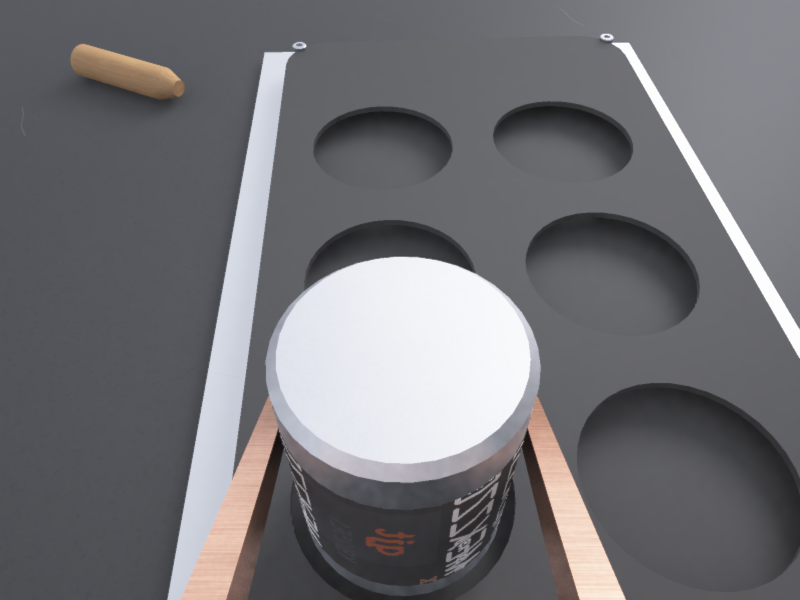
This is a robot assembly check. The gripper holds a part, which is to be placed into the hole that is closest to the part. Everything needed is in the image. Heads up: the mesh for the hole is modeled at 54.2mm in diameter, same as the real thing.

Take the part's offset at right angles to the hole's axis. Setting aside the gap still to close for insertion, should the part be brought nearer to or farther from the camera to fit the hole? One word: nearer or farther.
farther
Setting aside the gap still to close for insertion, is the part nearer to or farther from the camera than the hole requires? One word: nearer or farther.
nearer
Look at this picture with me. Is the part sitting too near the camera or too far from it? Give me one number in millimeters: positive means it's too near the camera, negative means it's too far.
+1.8 mm
